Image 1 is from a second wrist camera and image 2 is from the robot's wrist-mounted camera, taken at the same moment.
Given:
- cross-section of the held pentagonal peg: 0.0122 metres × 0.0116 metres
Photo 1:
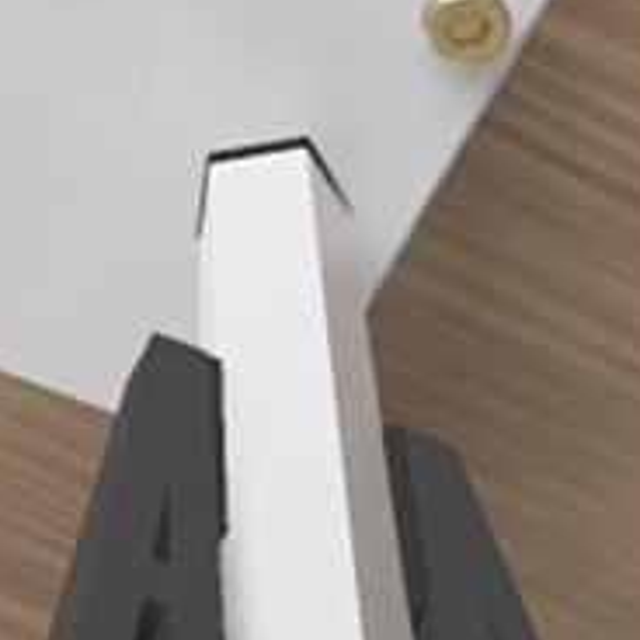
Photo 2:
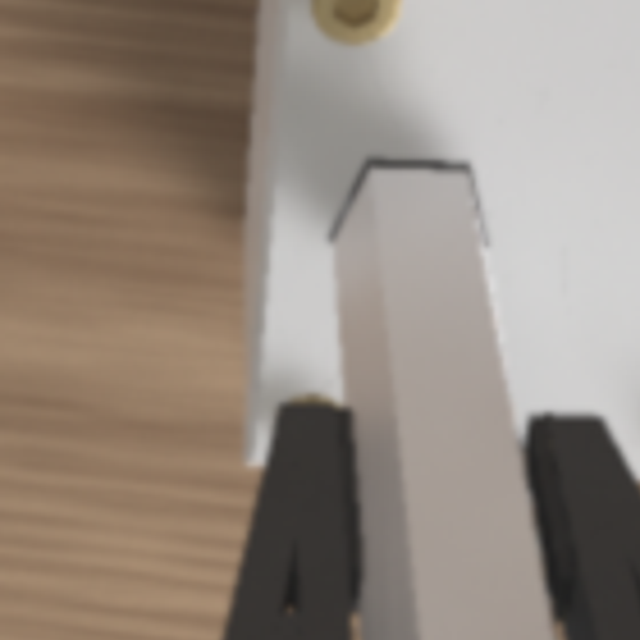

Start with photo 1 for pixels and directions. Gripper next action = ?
It's lined up and straight, so slide it straight in.
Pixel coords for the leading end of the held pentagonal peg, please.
(270,212)
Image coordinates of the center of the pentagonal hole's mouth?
(270,203)
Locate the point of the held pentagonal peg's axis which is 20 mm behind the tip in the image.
(282,374)
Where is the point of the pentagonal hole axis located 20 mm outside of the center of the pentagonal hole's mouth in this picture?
(283,362)
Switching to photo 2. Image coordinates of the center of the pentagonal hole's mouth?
(410,220)
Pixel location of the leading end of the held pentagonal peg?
(411,226)
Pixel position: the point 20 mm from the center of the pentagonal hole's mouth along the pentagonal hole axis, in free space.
(430,373)
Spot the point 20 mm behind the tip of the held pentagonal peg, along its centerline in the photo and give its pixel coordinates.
(431,380)
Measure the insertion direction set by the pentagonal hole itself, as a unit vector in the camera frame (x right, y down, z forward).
[0.04, -0.64, 0.77]
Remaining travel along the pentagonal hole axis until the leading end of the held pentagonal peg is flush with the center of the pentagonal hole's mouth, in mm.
1.1 mm
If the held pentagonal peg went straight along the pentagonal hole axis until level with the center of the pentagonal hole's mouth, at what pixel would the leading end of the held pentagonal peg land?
(410,218)
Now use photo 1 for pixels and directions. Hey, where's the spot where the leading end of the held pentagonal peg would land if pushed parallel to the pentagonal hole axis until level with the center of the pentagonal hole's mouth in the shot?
(269,204)
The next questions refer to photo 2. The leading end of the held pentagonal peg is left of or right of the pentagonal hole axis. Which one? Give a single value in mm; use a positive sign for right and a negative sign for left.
0.0
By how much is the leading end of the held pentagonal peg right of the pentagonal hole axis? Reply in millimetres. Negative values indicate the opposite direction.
0.0
